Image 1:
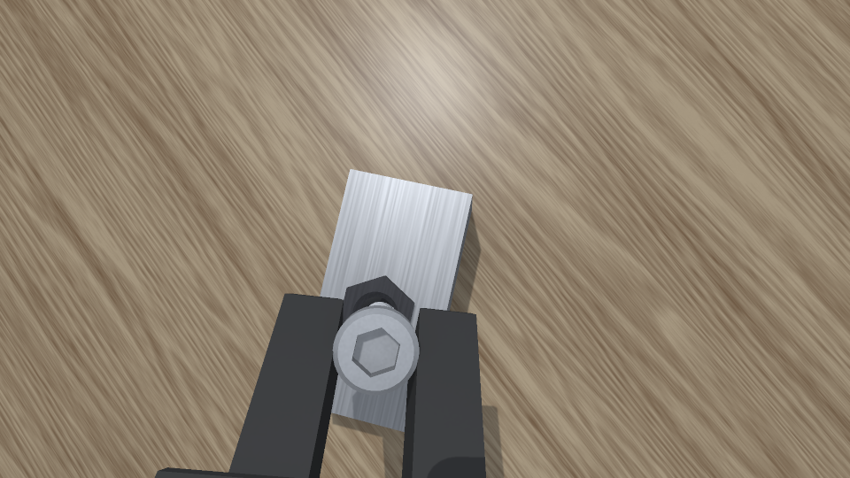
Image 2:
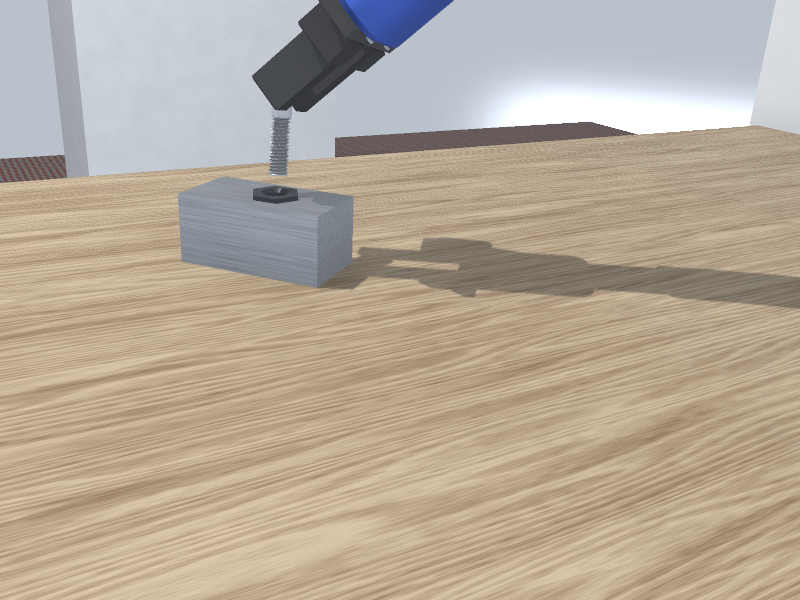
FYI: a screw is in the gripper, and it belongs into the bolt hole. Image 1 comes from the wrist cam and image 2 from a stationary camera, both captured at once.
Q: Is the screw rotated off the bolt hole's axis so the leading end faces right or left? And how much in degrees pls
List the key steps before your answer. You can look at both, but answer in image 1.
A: Leading end at (380, 318)
50 mm back along its center line: (377, 341)
If it were straight, that would be at (342, 335)
The difference has a component of 34.3 px right
At about 4.02 px/mm, that's 34.3 / 4.02 = 8.5 mm
Its rear end leans asin(8.5 / 50) = 10° that way, so its leading end points left
=> 10° left
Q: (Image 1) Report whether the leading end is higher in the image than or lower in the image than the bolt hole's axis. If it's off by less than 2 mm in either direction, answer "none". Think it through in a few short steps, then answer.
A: Leading end at (380, 318), bolt hole at (375, 315)
Gap along the axis ≈ 9.4 mm
Pushed straight in, it lands at (384, 316)
Its miss has a component of 1.3 px toward the bottom of the picture
Scale that way ≈ 2.73 px/mm
Offset = 1.3 / 2.73 = 0.5 mm
=> none
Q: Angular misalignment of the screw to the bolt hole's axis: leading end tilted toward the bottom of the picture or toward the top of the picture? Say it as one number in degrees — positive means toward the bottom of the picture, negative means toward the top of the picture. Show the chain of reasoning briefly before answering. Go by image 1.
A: Leading end at (380, 318)
50 mm back along its center line: (377, 341)
If it were straight, that would be at (342, 335)
The difference has a component of 5.3 px toward the bottom of the picture
At about 4.14 px/mm, that's 5.3 / 4.14 = 1.3 mm
Its rear end leans asin(1.3 / 50) = 1° that way, so its leading end points toward the top of the picture
=> -1
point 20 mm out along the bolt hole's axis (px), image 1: (363, 319)
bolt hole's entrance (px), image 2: (275, 192)
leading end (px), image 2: (277, 175)
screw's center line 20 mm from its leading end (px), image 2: (279, 140)
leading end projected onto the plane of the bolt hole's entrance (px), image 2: (277, 190)
